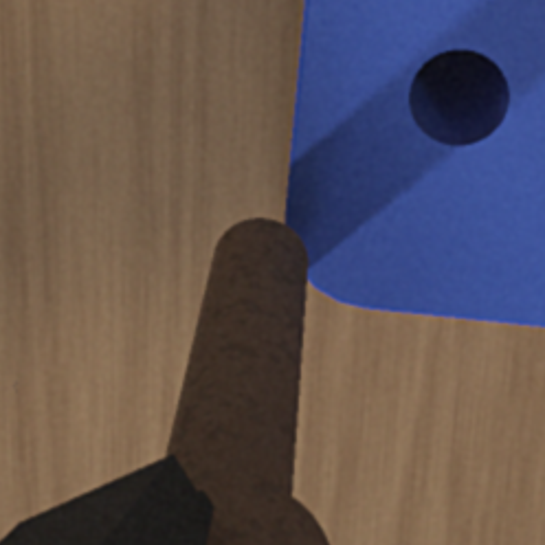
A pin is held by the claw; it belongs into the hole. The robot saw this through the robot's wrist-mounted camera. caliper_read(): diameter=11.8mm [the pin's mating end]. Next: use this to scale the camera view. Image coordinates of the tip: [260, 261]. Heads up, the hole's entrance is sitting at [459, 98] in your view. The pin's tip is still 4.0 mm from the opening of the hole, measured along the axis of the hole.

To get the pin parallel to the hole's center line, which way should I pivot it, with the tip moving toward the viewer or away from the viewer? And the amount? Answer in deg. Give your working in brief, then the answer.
Tip at [260, 261]
50 mm back along its center line: [224, 499]
If it were straight, that would be at [209, 487]
The difference has a component of 11.5 px away from the viewer
At about 9.86 px/mm, that's 11.5 / 9.86 = 1.2 mm
Its tail end leans asin(1.2 / 50) = 1° that way, so its tip points toward the viewer
=> 1° away
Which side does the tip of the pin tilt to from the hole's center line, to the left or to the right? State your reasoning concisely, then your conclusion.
Tip at [260, 261]
50 mm back along its center line: [224, 499]
If it were straight, that would be at [209, 487]
The difference has a component of 15.3 px to the right
At about 11.45 px/mm, that's 15.3 / 11.45 = 1.3 mm
Its tail end leans asin(1.3 / 50) = 1° that way, so its tip points to the left
=> left
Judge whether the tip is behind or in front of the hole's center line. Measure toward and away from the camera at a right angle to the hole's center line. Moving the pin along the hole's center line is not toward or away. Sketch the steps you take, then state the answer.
Tip at [260, 261], hole at [459, 98]
Gap along the axis ≈ 4.0 mm
Pushed straight in, it lands at [263, 249]
Its miss has a component of 161.3 px away from the viewer
Scale that way ≈ 7.6 px/mm
Offset = 161.3 / 7.6 = 21.2 mm
=> behind
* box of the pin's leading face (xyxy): [213, 217, 308, 304]
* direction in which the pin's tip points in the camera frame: [-0.02, -0.35, 0.94]
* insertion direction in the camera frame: [0.00, -0.33, 0.95]
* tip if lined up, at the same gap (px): [461, 107]
